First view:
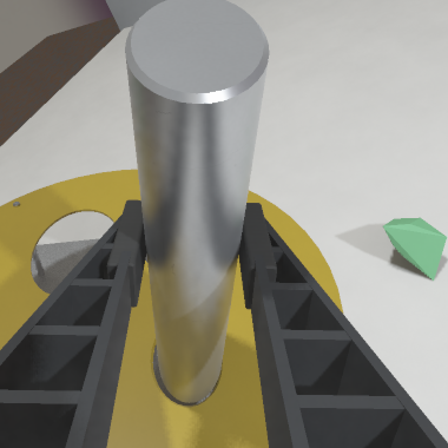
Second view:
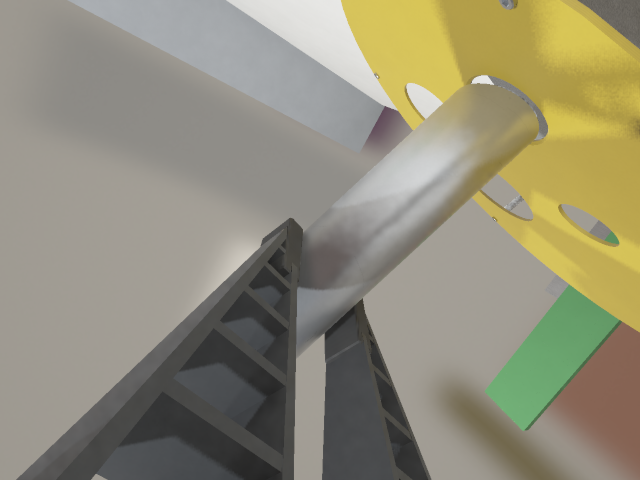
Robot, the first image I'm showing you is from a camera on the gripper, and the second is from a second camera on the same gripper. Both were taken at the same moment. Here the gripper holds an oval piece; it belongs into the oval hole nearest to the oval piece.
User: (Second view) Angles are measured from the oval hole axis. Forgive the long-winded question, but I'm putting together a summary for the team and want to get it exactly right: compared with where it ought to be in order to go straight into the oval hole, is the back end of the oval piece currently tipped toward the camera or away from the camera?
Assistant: Toward

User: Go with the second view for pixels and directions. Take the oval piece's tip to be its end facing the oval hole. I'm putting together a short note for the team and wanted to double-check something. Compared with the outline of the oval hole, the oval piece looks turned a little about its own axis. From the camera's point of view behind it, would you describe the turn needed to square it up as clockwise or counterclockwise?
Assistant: Counterclockwise

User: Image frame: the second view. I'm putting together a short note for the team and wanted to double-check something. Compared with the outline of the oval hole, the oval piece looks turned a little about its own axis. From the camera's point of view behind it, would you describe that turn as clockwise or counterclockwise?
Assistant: Clockwise

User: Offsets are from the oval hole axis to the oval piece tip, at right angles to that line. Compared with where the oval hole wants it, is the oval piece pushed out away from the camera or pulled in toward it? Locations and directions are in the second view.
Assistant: Pulled in

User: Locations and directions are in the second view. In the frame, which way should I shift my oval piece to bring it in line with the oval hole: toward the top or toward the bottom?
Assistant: bottom

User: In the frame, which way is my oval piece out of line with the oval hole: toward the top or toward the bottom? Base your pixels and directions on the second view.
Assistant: top

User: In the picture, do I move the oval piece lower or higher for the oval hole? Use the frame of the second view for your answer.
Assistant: Move it lower in the picture.
